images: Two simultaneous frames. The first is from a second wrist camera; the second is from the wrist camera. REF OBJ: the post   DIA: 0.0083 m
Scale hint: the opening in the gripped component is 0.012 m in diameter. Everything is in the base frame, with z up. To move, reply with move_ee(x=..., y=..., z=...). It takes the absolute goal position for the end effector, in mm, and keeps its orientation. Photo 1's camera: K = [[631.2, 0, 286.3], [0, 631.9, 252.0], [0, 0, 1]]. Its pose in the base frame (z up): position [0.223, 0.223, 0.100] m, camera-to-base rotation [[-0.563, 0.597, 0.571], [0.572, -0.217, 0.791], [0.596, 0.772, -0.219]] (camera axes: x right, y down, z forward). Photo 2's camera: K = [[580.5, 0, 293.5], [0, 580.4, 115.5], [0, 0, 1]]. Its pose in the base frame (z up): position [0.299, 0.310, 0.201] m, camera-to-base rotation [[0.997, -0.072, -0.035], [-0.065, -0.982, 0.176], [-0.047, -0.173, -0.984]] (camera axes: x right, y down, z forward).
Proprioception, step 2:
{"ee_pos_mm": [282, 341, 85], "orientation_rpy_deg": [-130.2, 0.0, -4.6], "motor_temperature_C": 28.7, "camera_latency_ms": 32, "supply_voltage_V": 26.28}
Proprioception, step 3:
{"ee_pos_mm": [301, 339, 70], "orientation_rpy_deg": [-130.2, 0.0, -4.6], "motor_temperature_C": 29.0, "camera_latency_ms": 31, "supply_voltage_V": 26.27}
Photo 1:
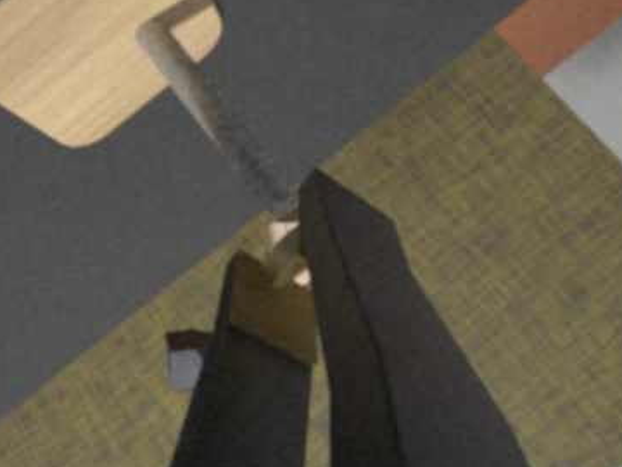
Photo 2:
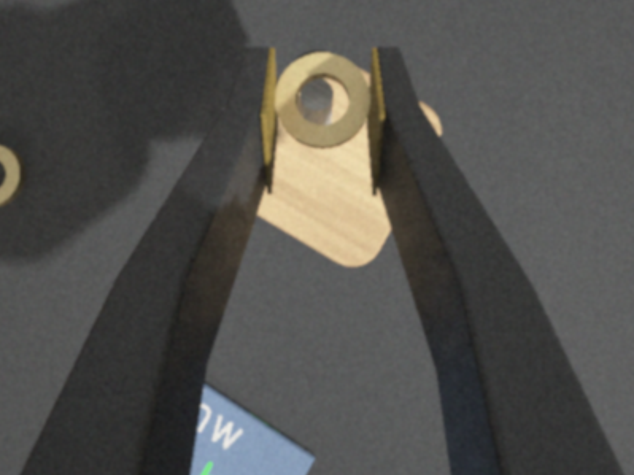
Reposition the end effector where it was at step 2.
move_ee(x=282, y=341, z=85)

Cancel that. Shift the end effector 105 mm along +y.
move_ee(x=301, y=444, z=70)
